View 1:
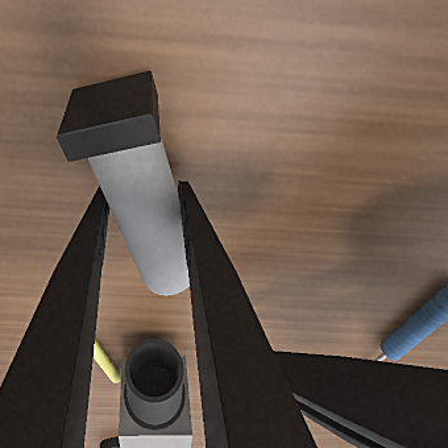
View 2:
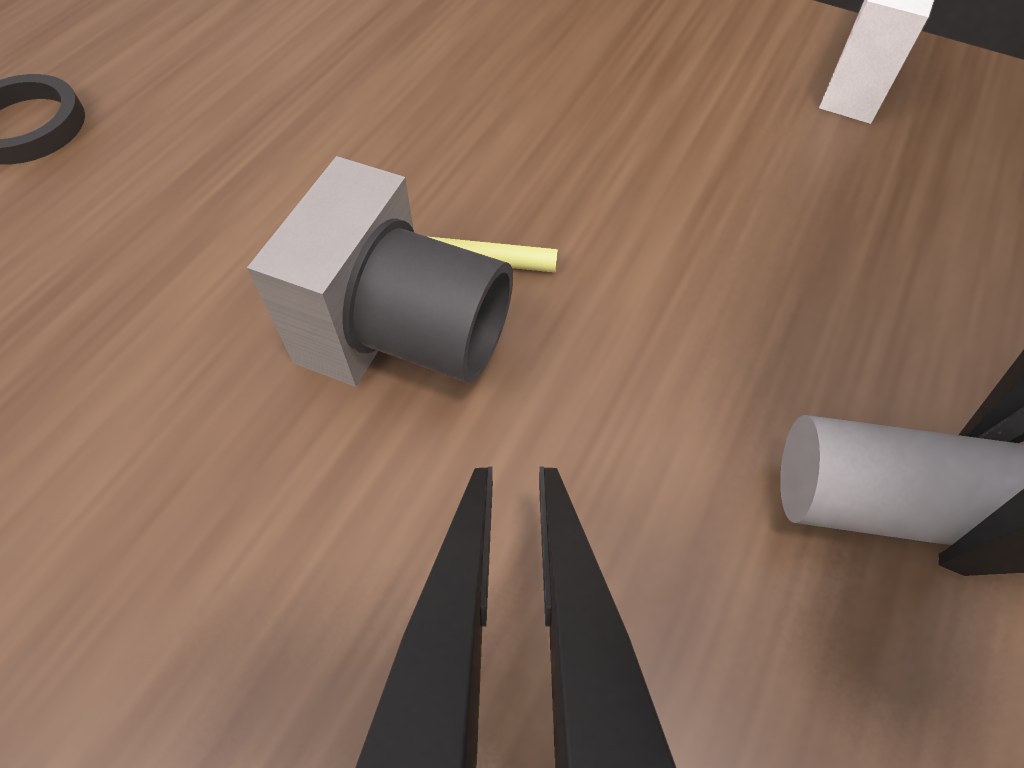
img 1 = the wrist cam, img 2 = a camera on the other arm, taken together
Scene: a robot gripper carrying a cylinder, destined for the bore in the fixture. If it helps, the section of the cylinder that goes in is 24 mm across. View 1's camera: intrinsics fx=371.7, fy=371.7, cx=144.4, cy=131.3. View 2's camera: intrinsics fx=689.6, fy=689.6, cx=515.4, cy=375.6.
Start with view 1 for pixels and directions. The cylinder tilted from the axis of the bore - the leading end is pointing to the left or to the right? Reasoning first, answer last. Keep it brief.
Leading end at (169, 268)
50 mm back along its center line: (136, 180)
If it were straight, that would be at (171, 176)
The difference has a component of 34.9 px to the left
At about 2.96 px/mm, that's 34.9 / 2.96 = 11.8 mm
Its tail end leans asin(11.8 / 50) = 14° that way, so its leading end points to the right
Final answer: Right
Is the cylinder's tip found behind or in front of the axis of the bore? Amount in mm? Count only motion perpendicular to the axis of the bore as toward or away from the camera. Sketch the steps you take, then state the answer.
View 1: leading end at (169, 268), bore at (154, 368)
View 2: leading end at (798, 468), bore at (489, 323)
Let g be the gap along the axis, d the offset away from view 1's camera, and s the offset to the right in view 1
s ≈ 6.7 mm
In view 1 it looks 34.8 mm out along the axis: 0.39 g + 0.92 d - 0.03 s = 34.8
In view 2 it looks 75.4 mm out along the axis: 0.97 g + 0.2 d - 0.15 s = 75.4
Solving: g = 77.7 mm, d = 5.1 mm
Final answer: 5.1 mm behind
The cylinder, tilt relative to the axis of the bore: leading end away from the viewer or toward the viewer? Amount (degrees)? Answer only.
1 degree away
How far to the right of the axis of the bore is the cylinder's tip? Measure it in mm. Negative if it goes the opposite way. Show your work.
Leading end at (169, 268), bore at (154, 368)
Gap along the axis ≈ 77.8 mm
Pushed straight in, it lands at (167, 359)
Its miss has a component of 12.8 px to the right
Scale that way ≈ 1.91 px/mm
Offset = 12.8 / 1.91 = 6.7 mm
Final answer: +6.7
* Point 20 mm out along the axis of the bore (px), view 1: (153, 349)
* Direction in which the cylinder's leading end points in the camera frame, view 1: [0.26, 0.80, 0.55]
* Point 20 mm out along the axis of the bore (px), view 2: (566, 350)
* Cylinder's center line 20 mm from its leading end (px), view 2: (890, 481)
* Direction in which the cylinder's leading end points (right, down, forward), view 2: [-0.99, -0.13, 0.07]
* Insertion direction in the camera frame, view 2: [-0.93, -0.33, 0.19]
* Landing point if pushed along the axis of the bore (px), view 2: (478, 355)
